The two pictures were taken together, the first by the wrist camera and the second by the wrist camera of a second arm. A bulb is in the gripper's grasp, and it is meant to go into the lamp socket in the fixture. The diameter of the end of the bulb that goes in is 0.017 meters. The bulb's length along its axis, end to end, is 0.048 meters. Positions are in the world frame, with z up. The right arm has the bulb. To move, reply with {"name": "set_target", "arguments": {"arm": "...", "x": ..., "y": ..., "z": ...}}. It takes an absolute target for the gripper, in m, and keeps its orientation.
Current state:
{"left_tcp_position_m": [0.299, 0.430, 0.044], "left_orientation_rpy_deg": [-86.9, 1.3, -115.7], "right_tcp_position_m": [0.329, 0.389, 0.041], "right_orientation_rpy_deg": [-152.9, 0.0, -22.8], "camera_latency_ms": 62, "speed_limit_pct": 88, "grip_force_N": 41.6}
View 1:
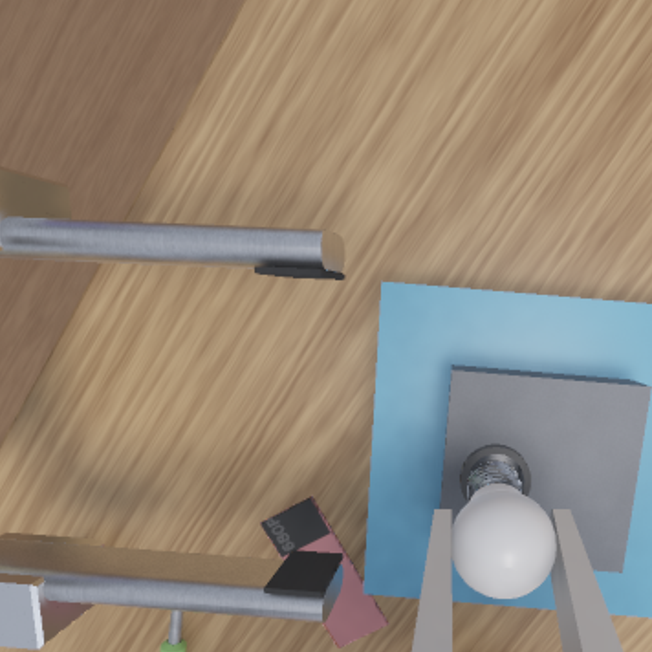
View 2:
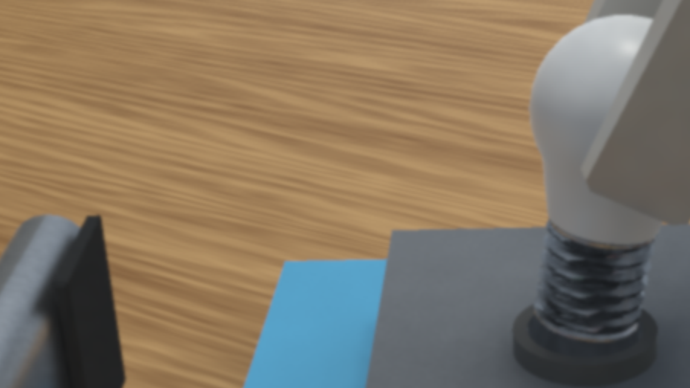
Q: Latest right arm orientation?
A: [-152.9, 0.0, -22.8]
